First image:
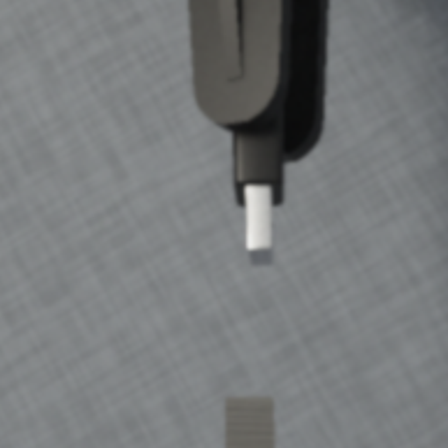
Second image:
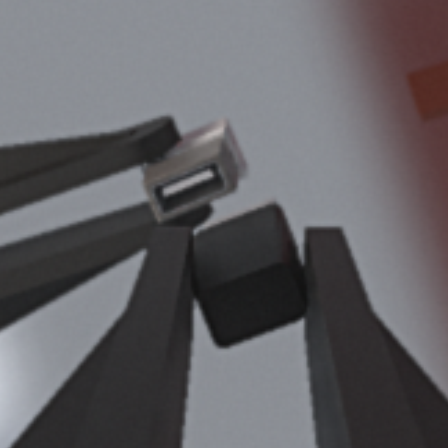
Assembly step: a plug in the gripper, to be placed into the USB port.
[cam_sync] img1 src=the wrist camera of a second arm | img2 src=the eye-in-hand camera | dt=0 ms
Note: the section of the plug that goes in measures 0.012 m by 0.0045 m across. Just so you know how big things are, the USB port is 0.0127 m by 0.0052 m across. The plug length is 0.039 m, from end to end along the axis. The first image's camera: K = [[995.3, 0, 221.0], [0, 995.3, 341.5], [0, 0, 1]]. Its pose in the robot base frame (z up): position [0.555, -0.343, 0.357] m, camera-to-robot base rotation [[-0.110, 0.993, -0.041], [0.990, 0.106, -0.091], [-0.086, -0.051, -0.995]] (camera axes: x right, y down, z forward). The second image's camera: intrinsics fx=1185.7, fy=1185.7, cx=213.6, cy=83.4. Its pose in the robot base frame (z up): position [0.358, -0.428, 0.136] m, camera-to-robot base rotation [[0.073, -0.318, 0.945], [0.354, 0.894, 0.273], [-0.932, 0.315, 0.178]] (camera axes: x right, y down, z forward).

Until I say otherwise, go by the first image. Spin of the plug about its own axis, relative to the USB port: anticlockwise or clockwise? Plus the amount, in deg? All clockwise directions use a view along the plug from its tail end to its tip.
clockwise, 2 degrees

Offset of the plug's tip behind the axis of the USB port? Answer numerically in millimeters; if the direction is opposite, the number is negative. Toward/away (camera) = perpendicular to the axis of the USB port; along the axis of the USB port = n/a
+10.0

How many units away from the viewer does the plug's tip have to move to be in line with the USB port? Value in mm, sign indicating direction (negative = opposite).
-10.0

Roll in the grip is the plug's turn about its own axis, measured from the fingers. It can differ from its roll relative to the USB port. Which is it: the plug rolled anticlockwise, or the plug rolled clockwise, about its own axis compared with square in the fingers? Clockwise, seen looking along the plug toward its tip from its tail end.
anticlockwise

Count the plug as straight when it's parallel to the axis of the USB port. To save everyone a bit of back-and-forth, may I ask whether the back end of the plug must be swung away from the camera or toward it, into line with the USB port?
Toward

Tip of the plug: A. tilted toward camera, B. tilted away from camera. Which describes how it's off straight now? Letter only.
A

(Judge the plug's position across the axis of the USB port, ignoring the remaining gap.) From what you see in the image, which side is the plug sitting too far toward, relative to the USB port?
The right

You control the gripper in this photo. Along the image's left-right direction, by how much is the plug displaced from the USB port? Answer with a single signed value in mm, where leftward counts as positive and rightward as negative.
-2.4 mm
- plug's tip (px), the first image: (260, 257)
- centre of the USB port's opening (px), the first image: (249, 400)
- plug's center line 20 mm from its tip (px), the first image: (258, 155)
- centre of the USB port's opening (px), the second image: (189, 188)
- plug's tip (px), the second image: (244, 222)
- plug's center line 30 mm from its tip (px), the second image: (249, 282)
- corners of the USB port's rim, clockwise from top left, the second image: (151, 188), (215, 162), (226, 187), (163, 213)
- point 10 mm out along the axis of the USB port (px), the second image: (186, 202)
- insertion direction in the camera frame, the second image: [0.03, -0.17, 0.99]
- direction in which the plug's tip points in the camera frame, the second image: [0.00, -0.15, 0.99]
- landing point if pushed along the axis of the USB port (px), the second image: (244, 179)
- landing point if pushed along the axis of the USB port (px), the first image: (263, 405)
